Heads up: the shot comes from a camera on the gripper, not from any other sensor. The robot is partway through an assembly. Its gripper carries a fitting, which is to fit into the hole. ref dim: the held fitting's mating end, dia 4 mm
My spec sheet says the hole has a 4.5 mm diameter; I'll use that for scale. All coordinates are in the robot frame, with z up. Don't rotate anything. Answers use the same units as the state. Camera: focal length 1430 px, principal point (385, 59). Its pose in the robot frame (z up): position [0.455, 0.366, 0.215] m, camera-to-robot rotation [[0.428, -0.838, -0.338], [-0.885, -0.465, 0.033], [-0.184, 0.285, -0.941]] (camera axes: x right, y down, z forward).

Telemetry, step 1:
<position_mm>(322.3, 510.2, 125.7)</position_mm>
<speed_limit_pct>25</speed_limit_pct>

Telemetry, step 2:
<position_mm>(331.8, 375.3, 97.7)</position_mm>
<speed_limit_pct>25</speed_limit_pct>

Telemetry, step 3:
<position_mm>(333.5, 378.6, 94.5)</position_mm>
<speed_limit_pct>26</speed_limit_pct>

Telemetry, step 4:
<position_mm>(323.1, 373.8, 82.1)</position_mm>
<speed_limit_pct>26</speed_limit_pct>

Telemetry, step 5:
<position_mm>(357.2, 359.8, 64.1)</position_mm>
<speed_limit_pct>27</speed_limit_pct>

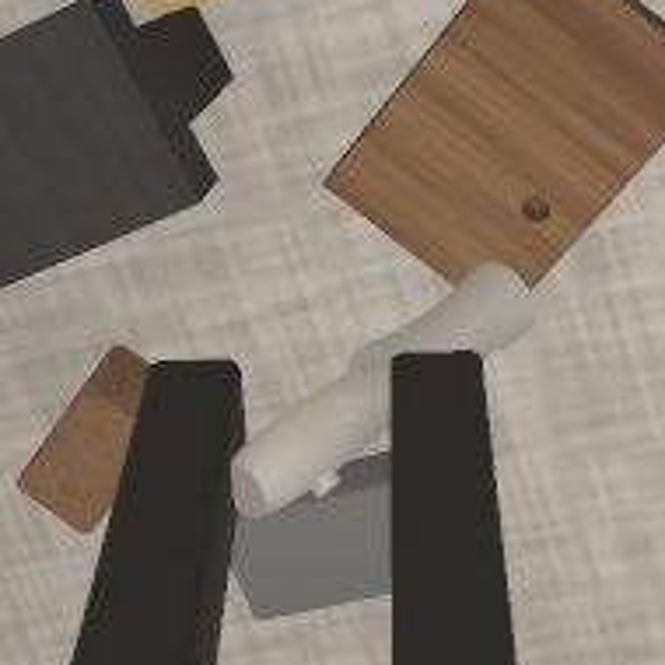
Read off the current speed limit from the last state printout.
27%

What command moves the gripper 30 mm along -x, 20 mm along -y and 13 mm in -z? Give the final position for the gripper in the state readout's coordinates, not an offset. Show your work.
Now at (357.2, 359.8, 64.1)
Move by (-30.0, -20.0, -13.0)
x: 357.2 - 30.0 = 327.2
y: 359.8 - 20.0 = 339.8
z: 64.1 - 13.0 = 51.1
So: (327.2, 339.8, 51.1)
